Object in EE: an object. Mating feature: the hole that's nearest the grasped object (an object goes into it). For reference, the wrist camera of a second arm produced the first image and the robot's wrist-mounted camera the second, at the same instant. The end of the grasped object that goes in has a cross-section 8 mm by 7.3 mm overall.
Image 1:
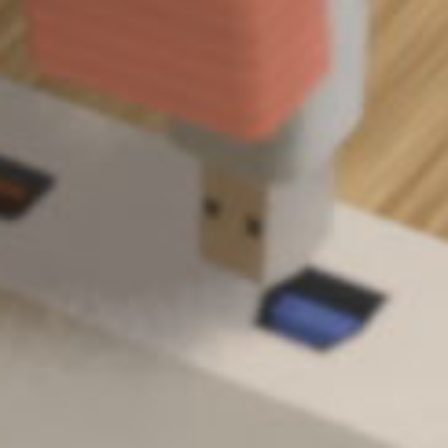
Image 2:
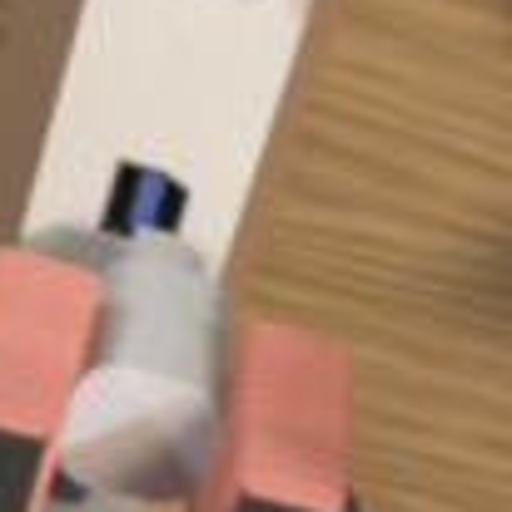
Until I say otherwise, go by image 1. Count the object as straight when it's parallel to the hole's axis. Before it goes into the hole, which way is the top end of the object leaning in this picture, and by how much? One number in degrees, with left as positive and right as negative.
-3°
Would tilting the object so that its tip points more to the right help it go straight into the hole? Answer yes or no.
yes
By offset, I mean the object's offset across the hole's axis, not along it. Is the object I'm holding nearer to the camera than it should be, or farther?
It's nearer than it should be.
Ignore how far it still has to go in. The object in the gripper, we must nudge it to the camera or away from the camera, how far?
Away from the camera, 1.1 mm.
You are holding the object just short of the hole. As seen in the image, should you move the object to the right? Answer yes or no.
Yes
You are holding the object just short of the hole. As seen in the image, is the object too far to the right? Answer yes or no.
No
